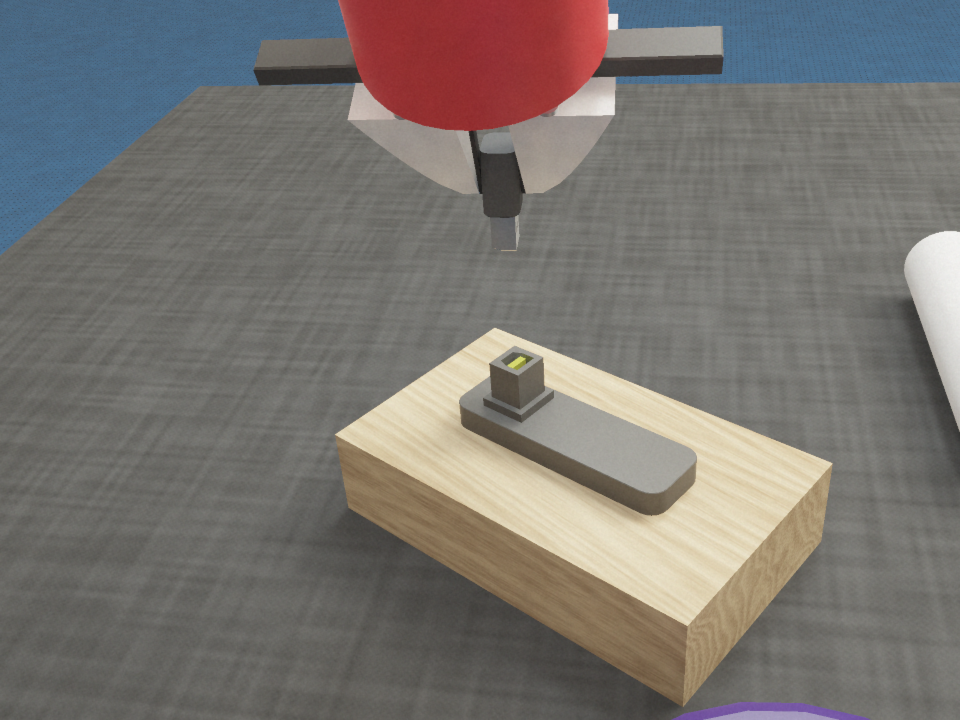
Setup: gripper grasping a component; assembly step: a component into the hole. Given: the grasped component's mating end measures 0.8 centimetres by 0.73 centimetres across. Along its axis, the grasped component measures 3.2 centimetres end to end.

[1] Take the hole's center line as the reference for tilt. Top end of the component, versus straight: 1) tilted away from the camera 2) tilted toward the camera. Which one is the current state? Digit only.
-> 2
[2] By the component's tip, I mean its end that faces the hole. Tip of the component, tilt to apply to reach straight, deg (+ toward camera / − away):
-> 2°
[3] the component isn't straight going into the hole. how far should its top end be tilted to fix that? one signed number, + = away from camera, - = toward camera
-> +2°
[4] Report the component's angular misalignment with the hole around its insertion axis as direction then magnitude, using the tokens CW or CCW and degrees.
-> CCW 34
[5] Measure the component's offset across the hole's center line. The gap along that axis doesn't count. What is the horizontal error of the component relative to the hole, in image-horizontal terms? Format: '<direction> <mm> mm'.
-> left 1.1 mm
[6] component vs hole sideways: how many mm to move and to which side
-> 1.1 mm, right
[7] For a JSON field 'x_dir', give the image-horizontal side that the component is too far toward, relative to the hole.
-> left
